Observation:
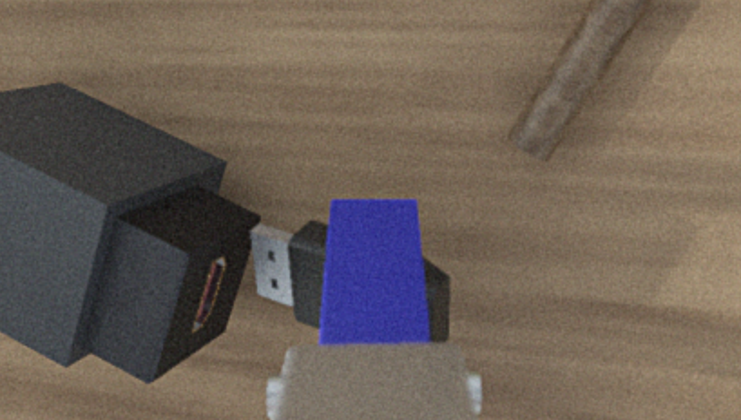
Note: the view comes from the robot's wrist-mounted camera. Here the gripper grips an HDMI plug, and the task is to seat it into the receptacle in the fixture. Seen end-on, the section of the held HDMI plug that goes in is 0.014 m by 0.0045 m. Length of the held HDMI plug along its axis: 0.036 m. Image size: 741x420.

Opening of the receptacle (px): (210, 292)
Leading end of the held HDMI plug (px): (260, 256)
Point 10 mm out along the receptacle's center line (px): (257, 317)
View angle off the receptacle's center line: 69 deg
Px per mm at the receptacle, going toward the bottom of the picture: 5.7
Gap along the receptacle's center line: 0.006 m
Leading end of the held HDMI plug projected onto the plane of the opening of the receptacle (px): (233, 243)

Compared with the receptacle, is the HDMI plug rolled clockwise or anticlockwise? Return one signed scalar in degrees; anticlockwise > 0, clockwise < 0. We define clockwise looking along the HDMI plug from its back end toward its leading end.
19

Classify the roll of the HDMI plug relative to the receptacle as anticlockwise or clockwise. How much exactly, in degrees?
Anticlockwise, 19 deg

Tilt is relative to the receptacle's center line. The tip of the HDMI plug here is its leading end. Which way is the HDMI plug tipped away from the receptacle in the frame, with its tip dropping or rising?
dropping

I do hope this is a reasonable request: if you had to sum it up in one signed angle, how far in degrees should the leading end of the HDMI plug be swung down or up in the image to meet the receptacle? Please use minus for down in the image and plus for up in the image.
+6°

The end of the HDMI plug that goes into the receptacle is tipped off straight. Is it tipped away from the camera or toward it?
away

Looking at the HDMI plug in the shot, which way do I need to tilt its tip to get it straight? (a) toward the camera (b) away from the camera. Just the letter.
a
